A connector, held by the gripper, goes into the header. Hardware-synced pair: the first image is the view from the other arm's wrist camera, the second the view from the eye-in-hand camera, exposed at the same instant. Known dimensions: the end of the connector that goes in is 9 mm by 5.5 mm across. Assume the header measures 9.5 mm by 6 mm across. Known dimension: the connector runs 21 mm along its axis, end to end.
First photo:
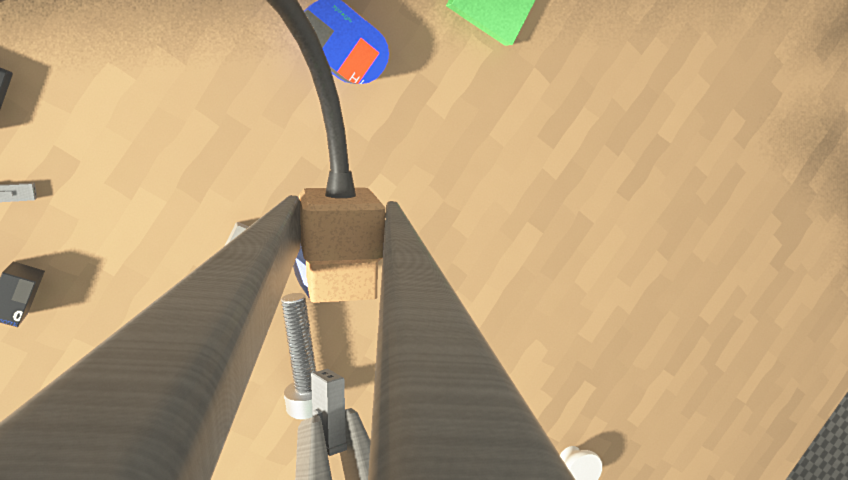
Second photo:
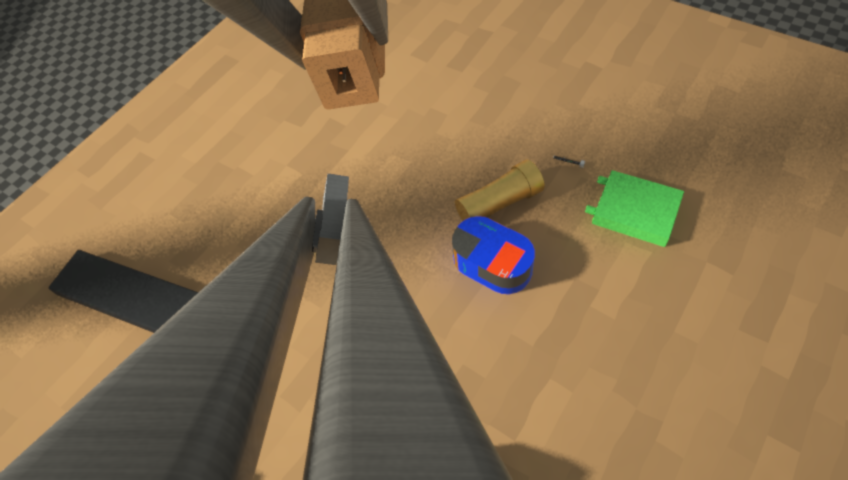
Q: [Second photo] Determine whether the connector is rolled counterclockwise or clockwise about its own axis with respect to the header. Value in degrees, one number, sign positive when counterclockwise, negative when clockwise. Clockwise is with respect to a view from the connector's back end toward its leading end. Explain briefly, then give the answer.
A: Across its leading end, its midline runs from (325, 184) to (346, 187)
Matched to the header, that would run from (326, 187) to (346, 184)
So it's rolled about 24° clockwise
So: -24
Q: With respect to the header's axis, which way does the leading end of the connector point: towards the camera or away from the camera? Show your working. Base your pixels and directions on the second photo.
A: If it were straight, the connector would be seen about 54° from end-on
It's seen about 48° from end-on
Its back end leans 54 - 48 = 6° towards the camera, so its leading end points away from the camera
So: Away
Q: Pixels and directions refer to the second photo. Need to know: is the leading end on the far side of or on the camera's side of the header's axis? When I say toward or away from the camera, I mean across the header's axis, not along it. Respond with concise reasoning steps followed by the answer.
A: The second photo: leading end at (336, 185), header at (342, 81)
The first photo: leading end at (327, 374), header at (340, 287)
Let g be the gap along the axis, d the offset away from the second photo's camera, and s the offset to the right in the second photo
s ≈ 0.3 mm
In the second photo it looks 26.5 mm out along the axis: 0.7 g + 0.71 d = 26.5
In the first photo it looks 24.6 mm out along the axis: 0.94 g - 0.3 d - 0.15 s = 24.6
Solving: g = 29.0 mm, d = 8.7 mm
So: Far side
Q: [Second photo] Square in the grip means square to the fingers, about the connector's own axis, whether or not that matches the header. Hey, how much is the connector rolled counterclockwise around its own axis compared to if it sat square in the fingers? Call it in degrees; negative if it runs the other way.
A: -8
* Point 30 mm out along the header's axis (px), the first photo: (340, 391)
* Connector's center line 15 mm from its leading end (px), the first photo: (329, 424)
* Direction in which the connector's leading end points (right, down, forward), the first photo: [0.00, -0.99, -0.16]
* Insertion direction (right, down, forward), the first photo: [0.04, -0.96, -0.26]
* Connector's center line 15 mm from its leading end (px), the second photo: (331, 230)
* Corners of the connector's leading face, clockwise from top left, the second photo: (327, 172), (349, 175), (344, 198), (323, 195)
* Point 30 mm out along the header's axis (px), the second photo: (336, 168)
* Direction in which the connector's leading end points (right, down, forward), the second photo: [-0.02, -0.79, 0.61]
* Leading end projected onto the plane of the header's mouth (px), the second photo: (341, 103)
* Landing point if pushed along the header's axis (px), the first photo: (326, 277)
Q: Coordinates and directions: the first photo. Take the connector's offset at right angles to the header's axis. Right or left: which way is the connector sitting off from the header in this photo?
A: left
